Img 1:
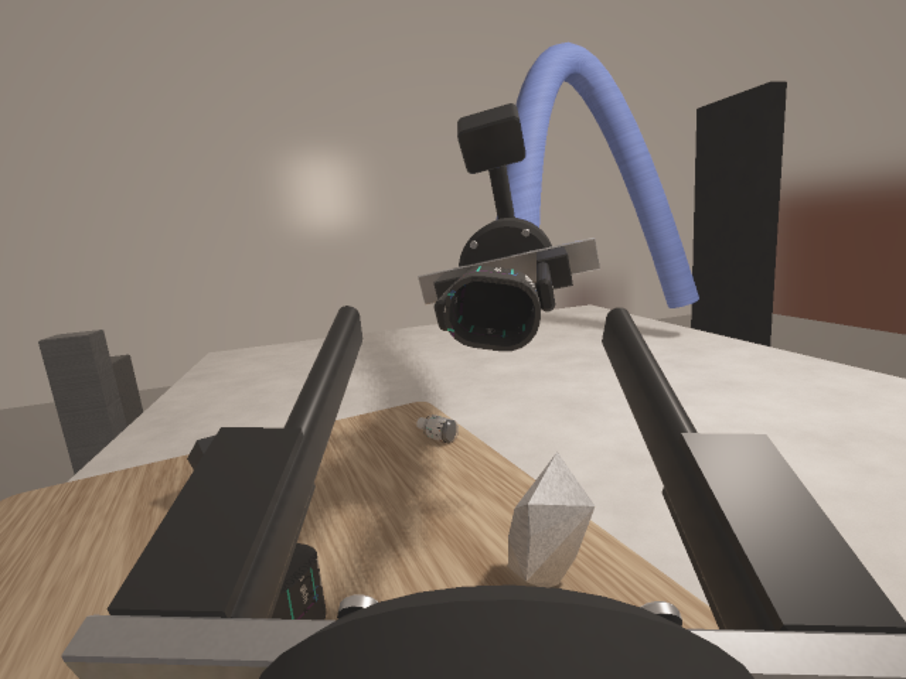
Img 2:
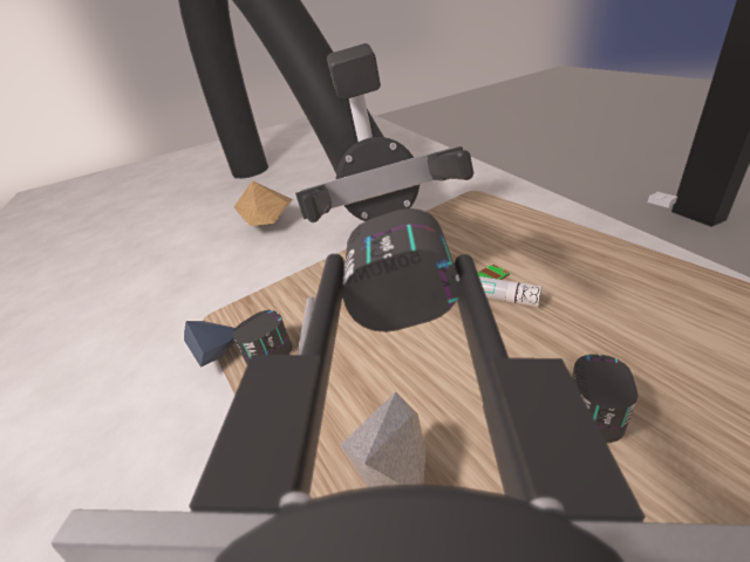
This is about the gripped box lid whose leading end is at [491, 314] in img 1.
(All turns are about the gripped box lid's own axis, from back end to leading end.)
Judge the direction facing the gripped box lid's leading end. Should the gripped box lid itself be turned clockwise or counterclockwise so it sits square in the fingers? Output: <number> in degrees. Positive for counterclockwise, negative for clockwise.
18.9
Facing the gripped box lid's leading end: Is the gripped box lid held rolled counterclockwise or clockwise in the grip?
Clockwise
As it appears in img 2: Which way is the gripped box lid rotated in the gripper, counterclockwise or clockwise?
Counterclockwise
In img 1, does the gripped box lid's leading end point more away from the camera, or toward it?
Toward
